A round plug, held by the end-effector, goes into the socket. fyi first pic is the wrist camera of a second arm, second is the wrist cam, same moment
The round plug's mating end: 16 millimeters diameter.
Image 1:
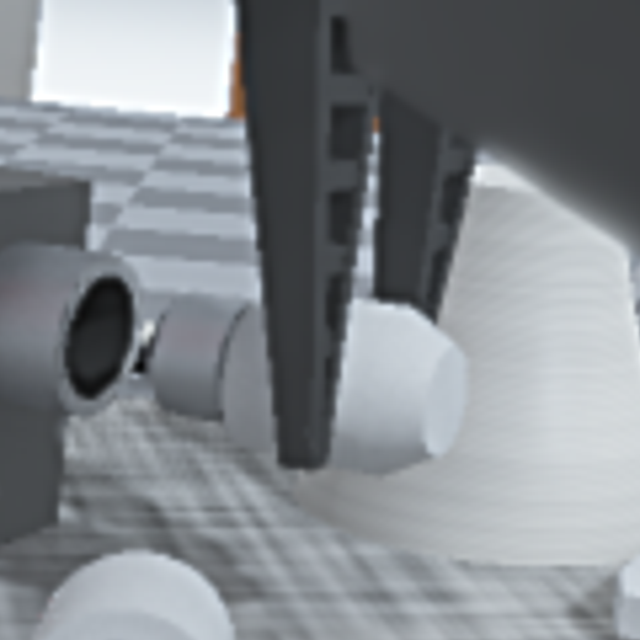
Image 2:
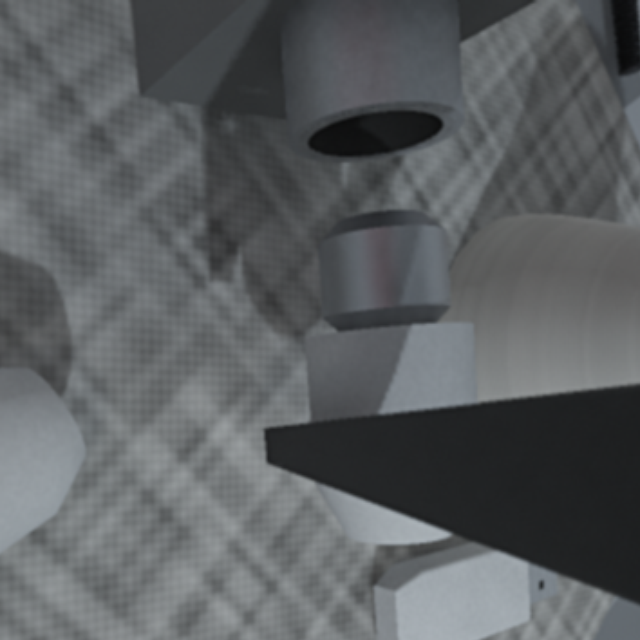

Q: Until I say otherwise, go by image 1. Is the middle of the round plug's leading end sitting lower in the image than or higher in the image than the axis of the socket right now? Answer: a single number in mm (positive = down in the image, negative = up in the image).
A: 0
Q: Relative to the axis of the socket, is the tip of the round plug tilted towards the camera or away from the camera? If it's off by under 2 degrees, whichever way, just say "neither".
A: neither
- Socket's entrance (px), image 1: (100, 336)
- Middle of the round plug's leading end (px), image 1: (169, 349)
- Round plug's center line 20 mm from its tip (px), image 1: (304, 374)
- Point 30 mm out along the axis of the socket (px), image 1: (301, 373)
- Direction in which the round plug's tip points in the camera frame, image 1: [-0.93, -0.09, 0.35]
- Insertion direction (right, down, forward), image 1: [-0.93, -0.09, 0.35]
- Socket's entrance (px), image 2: (374, 135)
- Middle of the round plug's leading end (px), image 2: (380, 220)
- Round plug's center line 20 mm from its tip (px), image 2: (390, 379)
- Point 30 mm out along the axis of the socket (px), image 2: (390, 375)
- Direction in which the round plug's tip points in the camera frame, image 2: [-0.08, -0.99, -0.07]
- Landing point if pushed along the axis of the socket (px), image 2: (374, 135)
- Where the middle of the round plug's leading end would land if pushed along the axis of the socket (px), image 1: (100, 336)
